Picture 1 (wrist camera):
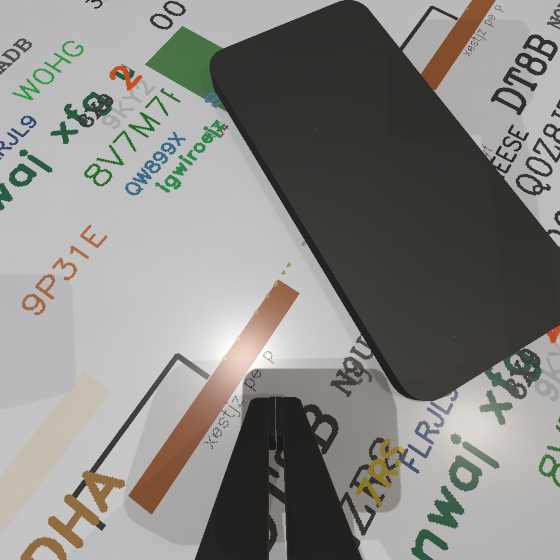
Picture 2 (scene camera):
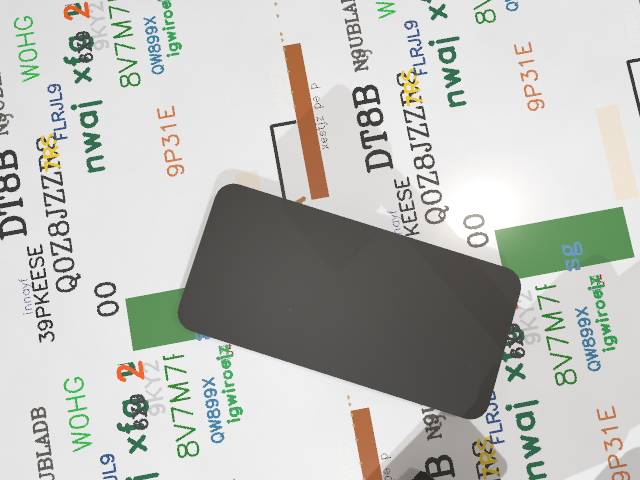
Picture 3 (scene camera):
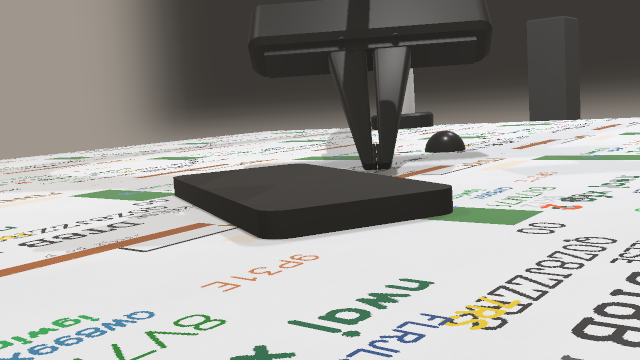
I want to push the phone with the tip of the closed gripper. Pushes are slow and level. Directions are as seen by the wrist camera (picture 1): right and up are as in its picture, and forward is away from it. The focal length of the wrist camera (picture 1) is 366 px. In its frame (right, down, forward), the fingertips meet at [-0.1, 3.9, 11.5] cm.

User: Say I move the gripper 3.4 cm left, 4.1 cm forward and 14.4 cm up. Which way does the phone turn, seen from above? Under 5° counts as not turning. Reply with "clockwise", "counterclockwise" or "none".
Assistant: none

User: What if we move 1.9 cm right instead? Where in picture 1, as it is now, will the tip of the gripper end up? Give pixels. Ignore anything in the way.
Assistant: [334, 403]
